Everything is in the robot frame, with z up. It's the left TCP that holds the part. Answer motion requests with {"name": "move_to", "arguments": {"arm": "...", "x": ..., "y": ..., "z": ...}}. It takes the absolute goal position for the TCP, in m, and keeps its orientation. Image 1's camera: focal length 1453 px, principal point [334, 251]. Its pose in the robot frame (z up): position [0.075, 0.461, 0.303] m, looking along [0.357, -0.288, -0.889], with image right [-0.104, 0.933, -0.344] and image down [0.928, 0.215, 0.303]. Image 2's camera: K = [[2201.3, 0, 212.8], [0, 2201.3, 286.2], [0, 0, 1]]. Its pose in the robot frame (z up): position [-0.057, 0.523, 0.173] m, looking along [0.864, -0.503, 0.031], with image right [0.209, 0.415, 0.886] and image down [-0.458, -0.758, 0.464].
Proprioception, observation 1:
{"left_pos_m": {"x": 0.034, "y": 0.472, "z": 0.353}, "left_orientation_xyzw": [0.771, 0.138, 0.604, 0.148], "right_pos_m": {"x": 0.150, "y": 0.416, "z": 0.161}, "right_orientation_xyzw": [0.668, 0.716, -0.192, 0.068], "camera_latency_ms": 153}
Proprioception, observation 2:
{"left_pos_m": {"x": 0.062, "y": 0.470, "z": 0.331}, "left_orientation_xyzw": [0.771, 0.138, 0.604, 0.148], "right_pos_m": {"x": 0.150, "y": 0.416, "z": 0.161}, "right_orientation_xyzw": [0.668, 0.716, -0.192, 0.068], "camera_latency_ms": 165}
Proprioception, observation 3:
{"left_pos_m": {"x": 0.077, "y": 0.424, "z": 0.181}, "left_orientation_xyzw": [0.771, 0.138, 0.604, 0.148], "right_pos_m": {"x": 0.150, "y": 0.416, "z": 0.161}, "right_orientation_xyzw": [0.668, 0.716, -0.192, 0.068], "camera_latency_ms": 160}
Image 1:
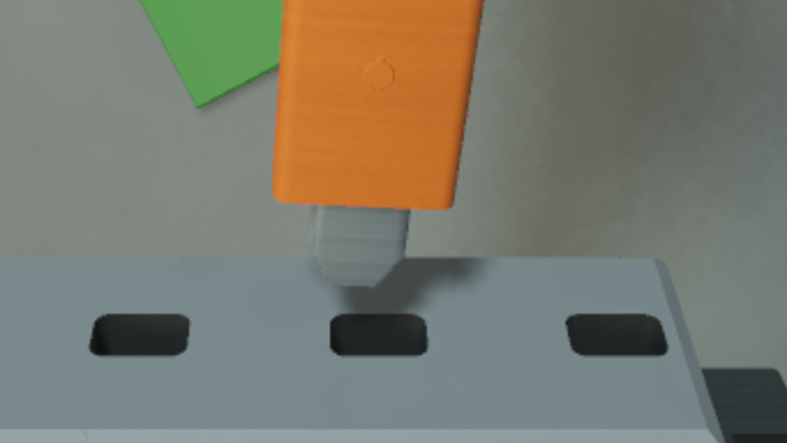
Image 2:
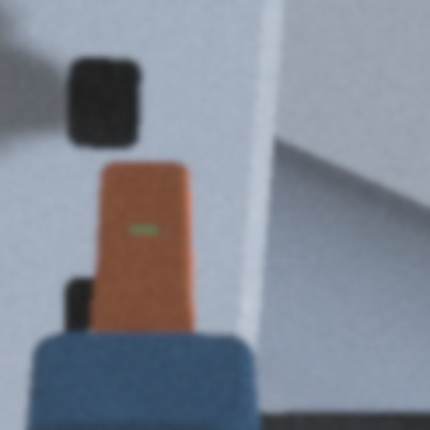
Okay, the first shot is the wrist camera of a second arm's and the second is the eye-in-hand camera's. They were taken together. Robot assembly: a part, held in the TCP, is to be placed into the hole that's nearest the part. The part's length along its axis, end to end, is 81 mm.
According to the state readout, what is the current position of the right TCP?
{"x": 0.150, "y": 0.416, "z": 0.161}

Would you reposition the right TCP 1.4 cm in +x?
{"name": "move_to", "arguments": {"arm": "right", "x": 0.164, "y": 0.416, "z": 0.161}}

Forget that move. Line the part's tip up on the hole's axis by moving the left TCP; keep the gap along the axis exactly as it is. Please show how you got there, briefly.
Now at {"x": 0.077, "y": 0.424, "z": 0.181}
Move by {"x": -0.001, "y": 0.001, "z": -0.005}
x: 0.077 - 0.001 = 0.076
y: 0.424 + 0.001 = 0.425
z: 0.181 - 0.005 = 0.176
=> {"name": "move_to", "arguments": {"arm": "left", "x": 0.076, "y": 0.425, "z": 0.176}}
